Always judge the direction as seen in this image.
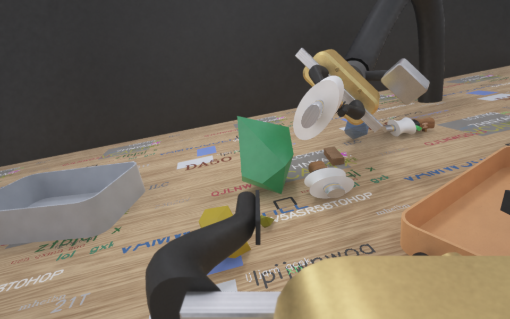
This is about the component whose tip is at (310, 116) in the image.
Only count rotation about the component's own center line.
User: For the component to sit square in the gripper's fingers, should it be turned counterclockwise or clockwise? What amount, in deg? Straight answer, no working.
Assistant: Clockwise, 14°
